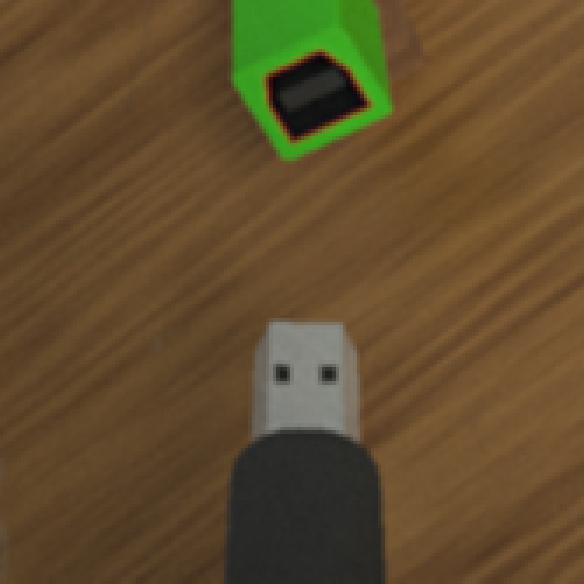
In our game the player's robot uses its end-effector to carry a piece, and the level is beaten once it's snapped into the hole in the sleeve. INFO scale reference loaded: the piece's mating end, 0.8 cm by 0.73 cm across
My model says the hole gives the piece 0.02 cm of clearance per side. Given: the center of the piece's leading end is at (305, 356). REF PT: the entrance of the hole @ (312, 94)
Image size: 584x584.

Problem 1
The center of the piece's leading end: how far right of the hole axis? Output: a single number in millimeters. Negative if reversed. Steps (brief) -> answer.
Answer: Leading end at (305, 356), hole at (312, 94)
Gap along the axis ≈ 33.1 mm
Pushed straight in, it lands at (293, 116)
Its miss has a component of 20.5 px left
Scale that way ≈ 10.32 px/mm
Offset = 20.5 / 10.32 = 2.0 mm
Answer: -2.0

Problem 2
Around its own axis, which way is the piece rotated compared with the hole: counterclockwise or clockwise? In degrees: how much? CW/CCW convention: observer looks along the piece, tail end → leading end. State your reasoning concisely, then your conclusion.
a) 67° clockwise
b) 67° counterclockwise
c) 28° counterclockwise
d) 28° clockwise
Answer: Across its leading end, its midline runs from (255, 356) to (356, 357)
Matched to the hole, that would run from (261, 374) to (350, 338)
So it's rolled about 28° clockwise
Answer: d

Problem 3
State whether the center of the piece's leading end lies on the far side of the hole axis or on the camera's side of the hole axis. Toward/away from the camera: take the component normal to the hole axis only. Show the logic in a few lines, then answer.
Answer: Leading end at (305, 356), hole at (312, 94)
Gap along the axis ≈ 33.1 mm
Pushed straight in, it lands at (293, 116)
Its miss has a component of 20.7 px away from the camera
Scale that way ≈ 8.76 px/mm
Offset = 20.7 / 8.76 = 2.4 mm
Answer: Far side

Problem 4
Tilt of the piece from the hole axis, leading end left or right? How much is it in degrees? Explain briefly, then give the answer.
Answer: Leading end at (305, 356)
10 mm back along its center line: (305, 454)
If it were straight, that would be at (310, 452)
The difference has a component of 5.6 px left
At about 13.56 px/mm, that's 5.6 / 13.56 = 0.4 mm
Its tail end leans asin(0.4 / 10) = 2° that way, so its leading end points right
Answer: Right, 2°

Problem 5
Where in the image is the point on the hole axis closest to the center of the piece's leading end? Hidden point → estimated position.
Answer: (329, 331)

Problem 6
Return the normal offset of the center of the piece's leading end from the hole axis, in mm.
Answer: 3.1 mm
